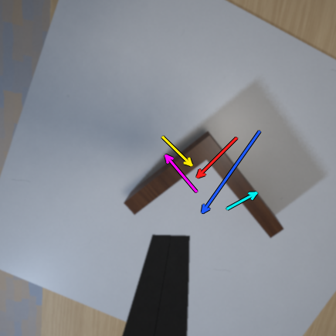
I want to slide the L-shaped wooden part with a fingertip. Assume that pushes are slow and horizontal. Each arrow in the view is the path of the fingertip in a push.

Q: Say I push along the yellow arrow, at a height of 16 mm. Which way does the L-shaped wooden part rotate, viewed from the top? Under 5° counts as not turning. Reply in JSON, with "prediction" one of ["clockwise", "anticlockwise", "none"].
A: {"prediction": "none"}
